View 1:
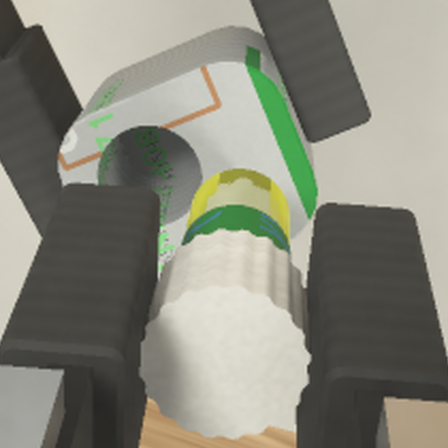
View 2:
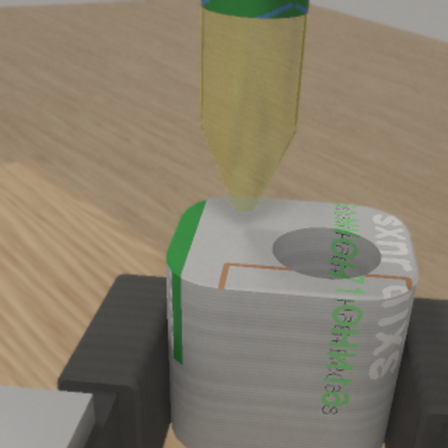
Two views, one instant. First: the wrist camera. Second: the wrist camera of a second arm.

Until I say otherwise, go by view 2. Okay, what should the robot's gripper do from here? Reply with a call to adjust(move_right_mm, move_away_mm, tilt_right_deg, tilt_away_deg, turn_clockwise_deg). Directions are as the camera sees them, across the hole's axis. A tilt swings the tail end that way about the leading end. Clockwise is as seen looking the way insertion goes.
adjust(10.7, -5.3, -1, 0, 0)
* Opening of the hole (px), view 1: x=149, y=177
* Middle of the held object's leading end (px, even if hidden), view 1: x=242, y=188
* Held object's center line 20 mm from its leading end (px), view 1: x=236, y=246
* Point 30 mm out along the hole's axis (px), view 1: x=119, y=265
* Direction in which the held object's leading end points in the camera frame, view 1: [0.07, -0.40, 0.92]
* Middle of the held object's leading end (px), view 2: x=244, y=206
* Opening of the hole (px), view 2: x=326, y=251
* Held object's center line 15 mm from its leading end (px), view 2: x=250, y=85
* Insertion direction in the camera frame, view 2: [-0.04, 0.81, 0.58]
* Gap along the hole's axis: 2.8 mm
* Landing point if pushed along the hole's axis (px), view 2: x=243, y=226
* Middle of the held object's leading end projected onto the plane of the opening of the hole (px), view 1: x=243, y=182
